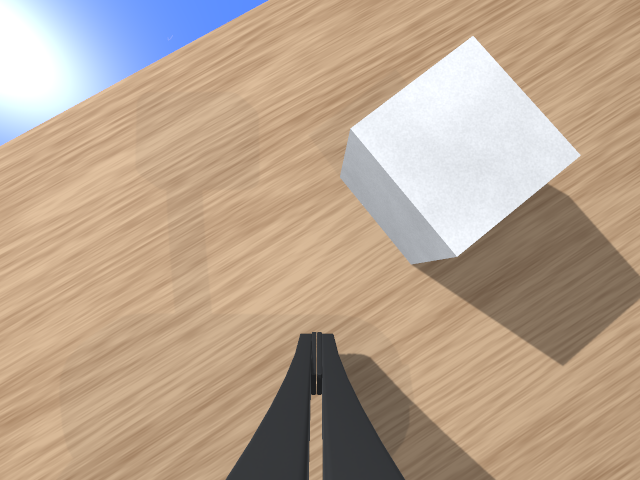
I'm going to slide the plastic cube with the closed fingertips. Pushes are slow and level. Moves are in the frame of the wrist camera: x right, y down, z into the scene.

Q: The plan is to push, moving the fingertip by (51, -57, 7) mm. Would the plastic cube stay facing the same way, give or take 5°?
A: No
